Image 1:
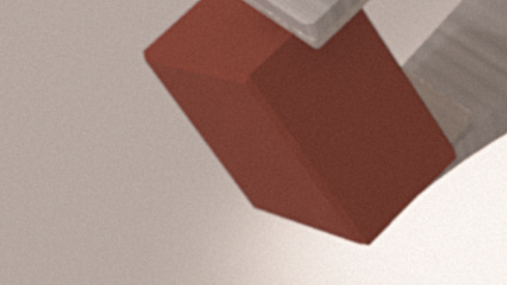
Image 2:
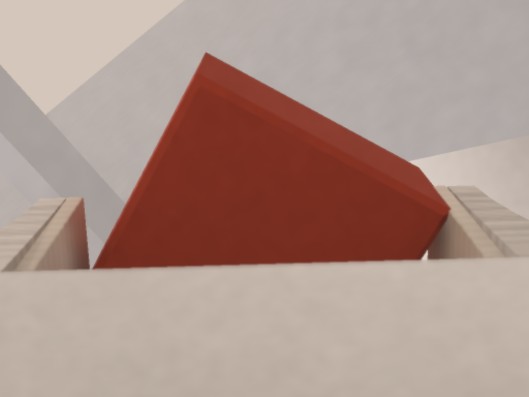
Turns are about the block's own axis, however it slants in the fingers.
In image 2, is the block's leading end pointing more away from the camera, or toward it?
away

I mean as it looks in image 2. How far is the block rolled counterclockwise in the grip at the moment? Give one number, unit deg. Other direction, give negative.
-30.4

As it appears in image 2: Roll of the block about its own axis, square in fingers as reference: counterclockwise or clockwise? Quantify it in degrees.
clockwise, 30.4°
